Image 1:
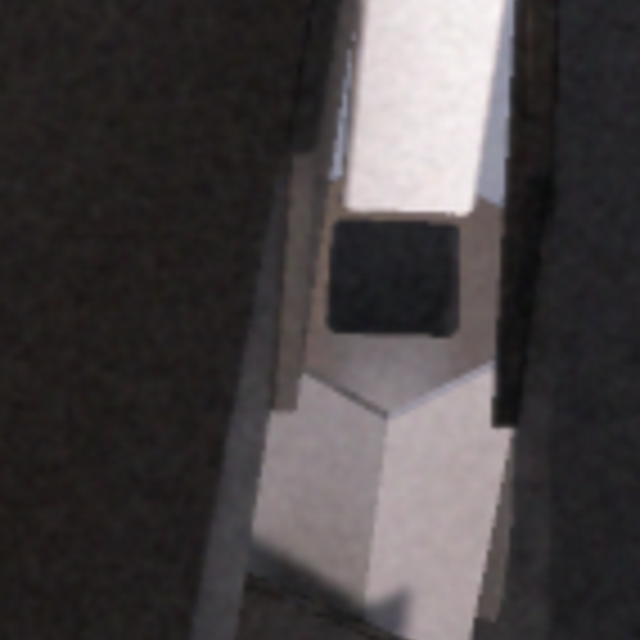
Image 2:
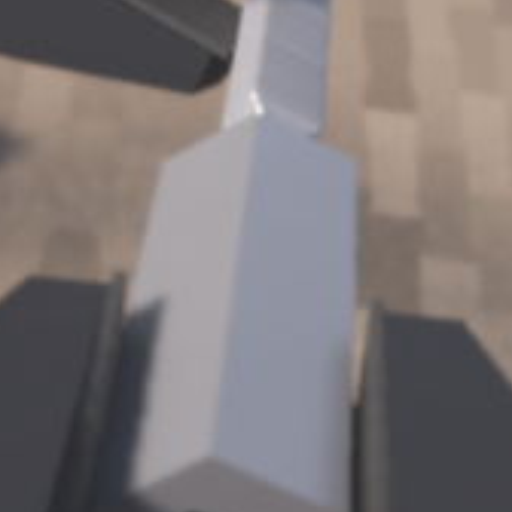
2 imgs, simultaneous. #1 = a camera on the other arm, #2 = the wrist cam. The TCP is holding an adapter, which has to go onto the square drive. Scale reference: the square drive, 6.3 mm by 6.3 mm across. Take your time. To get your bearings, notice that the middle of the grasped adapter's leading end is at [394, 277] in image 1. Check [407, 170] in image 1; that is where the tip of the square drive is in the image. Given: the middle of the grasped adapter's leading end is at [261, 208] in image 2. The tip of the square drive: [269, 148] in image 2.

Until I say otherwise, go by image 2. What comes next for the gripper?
It's lined up and straight, so slide it straight on.
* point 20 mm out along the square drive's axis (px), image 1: [381, 383]
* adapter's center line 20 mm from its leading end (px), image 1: [370, 469]
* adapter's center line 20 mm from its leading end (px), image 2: [242, 365]
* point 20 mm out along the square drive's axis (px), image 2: [252, 285]
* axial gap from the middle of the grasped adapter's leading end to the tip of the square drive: 9.5 mm
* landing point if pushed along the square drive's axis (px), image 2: [269, 148]
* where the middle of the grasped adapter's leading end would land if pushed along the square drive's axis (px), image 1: [407, 170]
